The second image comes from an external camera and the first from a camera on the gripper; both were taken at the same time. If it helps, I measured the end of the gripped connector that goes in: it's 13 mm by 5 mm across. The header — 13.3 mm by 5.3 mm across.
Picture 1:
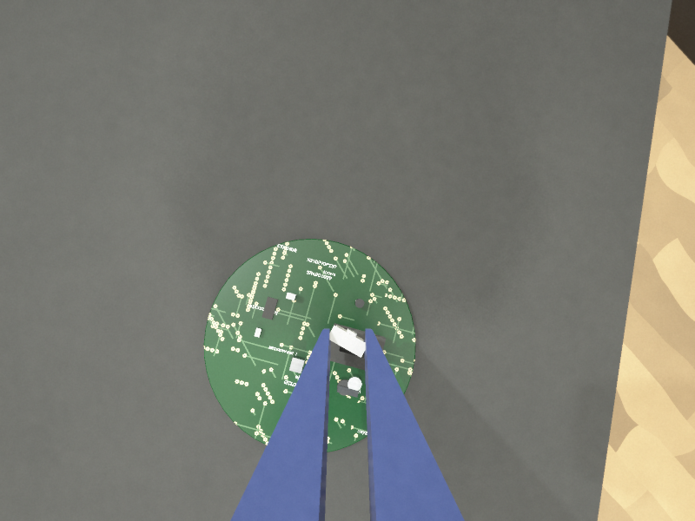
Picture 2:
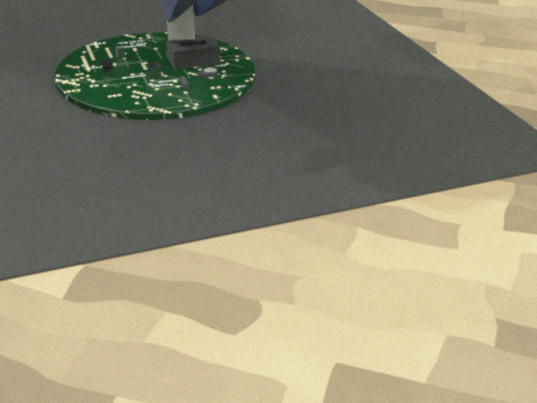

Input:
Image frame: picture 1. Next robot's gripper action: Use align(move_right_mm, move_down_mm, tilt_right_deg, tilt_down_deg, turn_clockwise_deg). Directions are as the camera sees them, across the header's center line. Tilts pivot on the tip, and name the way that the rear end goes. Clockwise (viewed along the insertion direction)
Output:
align(3.5, 5.2, 0, 2, -14)
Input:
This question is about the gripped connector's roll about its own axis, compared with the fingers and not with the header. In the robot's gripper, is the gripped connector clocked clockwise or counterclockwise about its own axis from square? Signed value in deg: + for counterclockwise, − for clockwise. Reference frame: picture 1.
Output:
-29
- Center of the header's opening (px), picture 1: (355, 349)
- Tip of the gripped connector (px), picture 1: (347, 337)
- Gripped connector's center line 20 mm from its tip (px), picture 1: (347, 341)
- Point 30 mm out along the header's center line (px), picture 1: (358, 361)
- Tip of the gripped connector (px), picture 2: (181, 38)
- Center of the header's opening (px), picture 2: (193, 43)
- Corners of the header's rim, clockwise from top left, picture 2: (178, 42), (204, 40), (207, 44), (181, 46)
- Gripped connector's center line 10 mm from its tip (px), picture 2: (180, 18)
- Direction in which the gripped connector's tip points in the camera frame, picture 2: [0.00, 0.87, 0.50]
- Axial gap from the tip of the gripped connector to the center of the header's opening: 1.5 mm
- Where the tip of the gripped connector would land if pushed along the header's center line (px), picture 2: (181, 41)
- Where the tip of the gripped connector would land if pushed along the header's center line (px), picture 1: (347, 336)
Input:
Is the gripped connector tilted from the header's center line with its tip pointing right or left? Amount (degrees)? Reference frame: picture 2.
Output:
Right, 1 degree
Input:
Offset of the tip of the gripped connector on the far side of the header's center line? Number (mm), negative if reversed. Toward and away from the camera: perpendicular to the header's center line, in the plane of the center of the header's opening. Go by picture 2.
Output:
2.8
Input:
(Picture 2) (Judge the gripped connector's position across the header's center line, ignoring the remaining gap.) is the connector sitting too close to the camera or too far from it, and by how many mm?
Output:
too far from the camera, 2.8 mm
